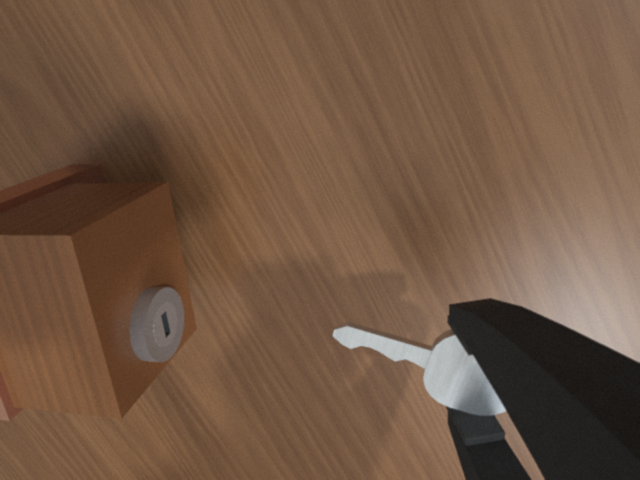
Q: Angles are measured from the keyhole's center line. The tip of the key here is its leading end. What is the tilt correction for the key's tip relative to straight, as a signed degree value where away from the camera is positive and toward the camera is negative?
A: +10°

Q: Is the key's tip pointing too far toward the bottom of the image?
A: No

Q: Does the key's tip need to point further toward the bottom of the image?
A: Yes

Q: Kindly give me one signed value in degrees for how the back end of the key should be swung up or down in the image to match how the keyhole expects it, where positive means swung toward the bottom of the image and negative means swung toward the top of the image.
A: -13°

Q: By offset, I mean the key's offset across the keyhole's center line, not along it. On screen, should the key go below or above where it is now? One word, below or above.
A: below

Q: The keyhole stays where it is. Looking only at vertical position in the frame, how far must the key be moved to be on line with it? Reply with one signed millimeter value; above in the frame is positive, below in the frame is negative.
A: -0.7 mm
